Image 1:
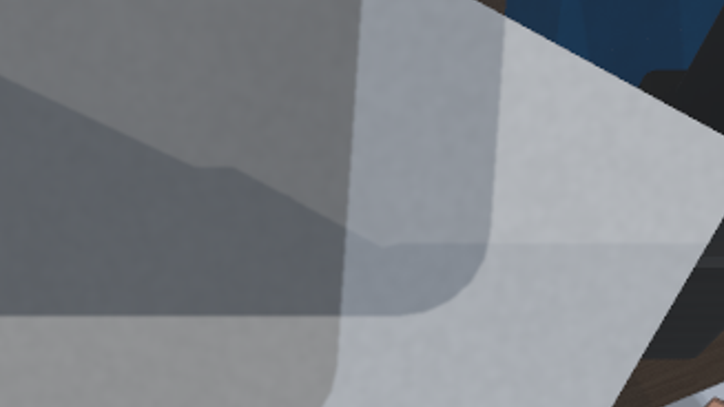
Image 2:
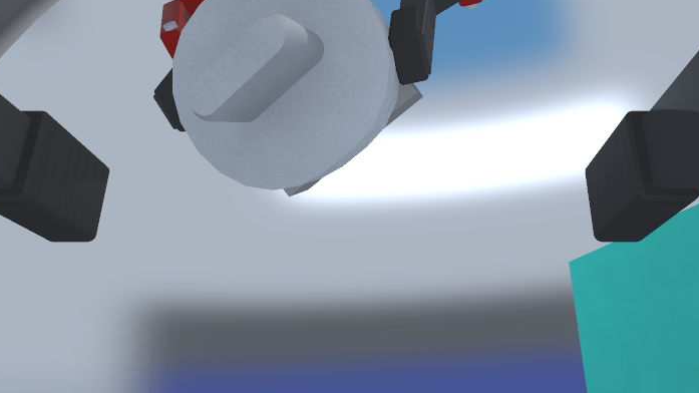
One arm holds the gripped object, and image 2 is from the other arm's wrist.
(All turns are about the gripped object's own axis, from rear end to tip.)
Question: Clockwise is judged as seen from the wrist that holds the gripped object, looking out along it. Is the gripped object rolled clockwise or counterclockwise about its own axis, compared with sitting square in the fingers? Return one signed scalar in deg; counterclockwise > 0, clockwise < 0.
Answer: -27
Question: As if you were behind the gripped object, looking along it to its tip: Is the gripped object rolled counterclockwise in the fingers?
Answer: No
